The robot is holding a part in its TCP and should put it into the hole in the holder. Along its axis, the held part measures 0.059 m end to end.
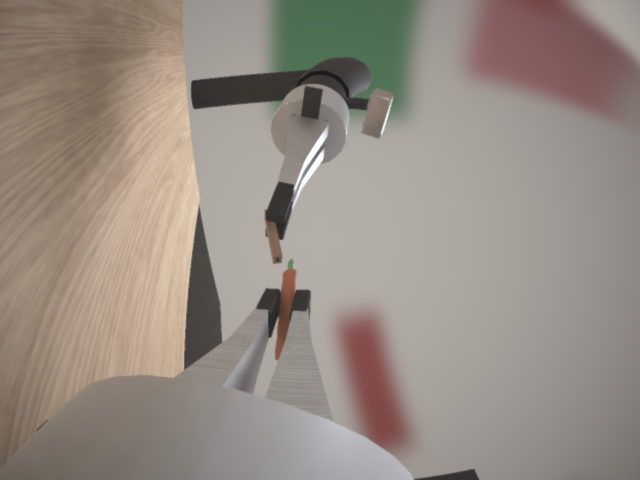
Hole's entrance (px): (277, 259)
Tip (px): (290, 261)
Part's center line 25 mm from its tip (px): (287, 298)
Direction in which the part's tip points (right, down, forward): [0.02, -0.77, 0.63]
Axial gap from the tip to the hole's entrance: 8 mm
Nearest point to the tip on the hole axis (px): (280, 270)
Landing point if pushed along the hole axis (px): (288, 250)

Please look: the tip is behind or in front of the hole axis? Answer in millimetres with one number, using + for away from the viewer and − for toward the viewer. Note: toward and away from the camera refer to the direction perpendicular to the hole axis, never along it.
-7

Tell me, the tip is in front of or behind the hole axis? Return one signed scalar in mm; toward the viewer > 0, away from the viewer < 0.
7

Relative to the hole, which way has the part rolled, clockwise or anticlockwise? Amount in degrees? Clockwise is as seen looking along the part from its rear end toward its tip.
Hard to tell from this view: probably between 32 degrees clockwise and 22 degrees anticlockwise. A closer look or another angle would help.

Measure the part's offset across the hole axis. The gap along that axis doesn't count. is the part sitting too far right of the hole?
yes

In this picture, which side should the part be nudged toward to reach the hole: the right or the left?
It should be nudged toward the left.

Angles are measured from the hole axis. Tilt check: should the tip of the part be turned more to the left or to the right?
left

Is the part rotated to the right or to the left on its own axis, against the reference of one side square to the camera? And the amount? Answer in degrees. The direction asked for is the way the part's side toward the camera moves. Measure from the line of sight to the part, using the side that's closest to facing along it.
Unclear from this view: somewhere between 10 degrees left and 45 degrees right. A closer look or another angle would help.

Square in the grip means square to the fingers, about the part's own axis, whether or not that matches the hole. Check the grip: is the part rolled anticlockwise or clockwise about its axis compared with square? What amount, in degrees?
Unclear from this view: somewhere between 43 degrees clockwise and 11 degrees anticlockwise. A closer look or another angle would help.
